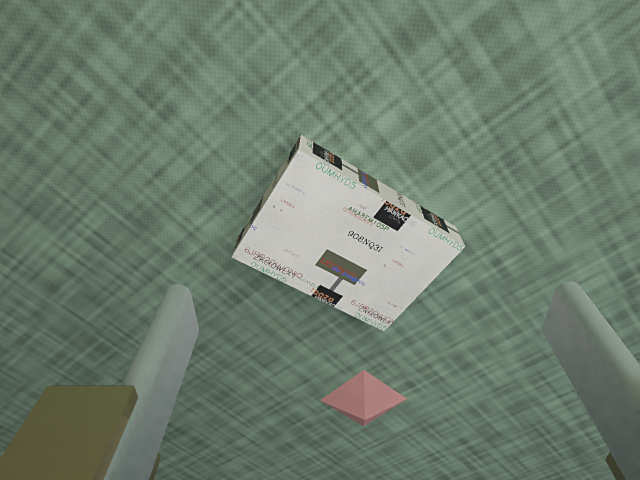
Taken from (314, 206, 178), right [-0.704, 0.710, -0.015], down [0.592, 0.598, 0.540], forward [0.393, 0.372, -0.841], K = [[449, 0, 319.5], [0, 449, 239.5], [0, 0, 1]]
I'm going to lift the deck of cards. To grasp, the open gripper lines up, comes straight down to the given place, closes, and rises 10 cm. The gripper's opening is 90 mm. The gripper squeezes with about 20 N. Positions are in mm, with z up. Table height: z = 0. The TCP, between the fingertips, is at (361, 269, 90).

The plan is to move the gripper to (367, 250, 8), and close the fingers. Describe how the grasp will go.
It slips out as the fingers close.

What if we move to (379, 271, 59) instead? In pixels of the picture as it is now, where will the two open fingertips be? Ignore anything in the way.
(193, 279) and (463, 277)

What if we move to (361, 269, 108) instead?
(178, 365) and (582, 364)

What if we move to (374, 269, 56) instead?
(198, 261) and (468, 259)

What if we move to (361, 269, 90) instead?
(197, 310) and (547, 308)
